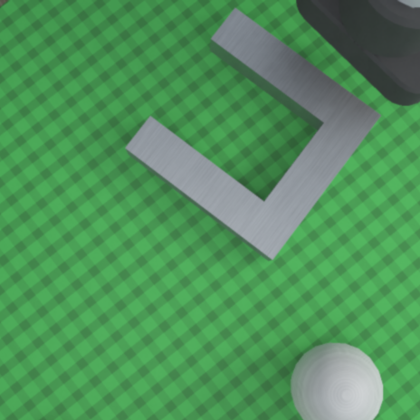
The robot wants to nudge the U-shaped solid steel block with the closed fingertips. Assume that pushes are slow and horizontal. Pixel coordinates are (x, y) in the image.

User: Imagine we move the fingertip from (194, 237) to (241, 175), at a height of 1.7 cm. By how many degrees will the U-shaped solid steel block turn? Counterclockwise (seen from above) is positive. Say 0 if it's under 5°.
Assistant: 0
